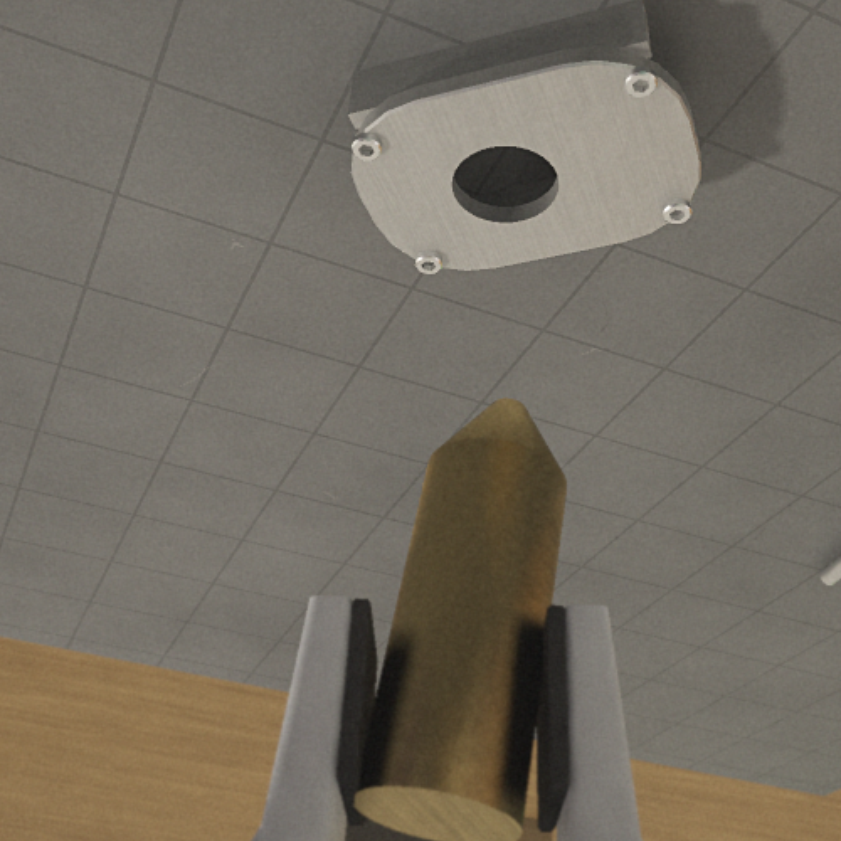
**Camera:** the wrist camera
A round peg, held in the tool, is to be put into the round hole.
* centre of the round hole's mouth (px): (505, 185)
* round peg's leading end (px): (509, 408)
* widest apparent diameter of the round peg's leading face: 35 px
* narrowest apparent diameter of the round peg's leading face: 20 px
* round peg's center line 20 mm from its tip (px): (482, 560)
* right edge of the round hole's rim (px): (558, 185)
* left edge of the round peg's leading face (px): (492, 406)
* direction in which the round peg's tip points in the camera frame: [0.17, -0.75, 0.64]
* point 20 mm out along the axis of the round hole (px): (504, 284)
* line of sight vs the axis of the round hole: 44.4°
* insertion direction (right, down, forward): [0.03, -0.76, 0.65]
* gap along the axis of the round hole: 48.1 mm
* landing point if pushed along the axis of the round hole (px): (510, 135)
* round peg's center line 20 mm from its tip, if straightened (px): (508, 562)
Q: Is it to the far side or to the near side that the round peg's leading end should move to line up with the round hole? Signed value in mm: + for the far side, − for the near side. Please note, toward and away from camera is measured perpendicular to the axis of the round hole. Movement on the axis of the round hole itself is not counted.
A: 10.3
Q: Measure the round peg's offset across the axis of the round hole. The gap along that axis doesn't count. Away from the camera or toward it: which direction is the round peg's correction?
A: Away from the camera.
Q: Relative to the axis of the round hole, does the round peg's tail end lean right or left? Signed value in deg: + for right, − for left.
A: -8.1
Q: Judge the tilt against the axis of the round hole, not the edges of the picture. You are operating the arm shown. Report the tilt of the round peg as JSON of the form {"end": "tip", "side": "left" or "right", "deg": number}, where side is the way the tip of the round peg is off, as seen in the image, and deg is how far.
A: {"end": "tip", "side": "right", "deg": 8.1}
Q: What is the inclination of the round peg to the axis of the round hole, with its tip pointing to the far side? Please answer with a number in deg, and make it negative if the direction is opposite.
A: 0.0
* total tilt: 8.1°
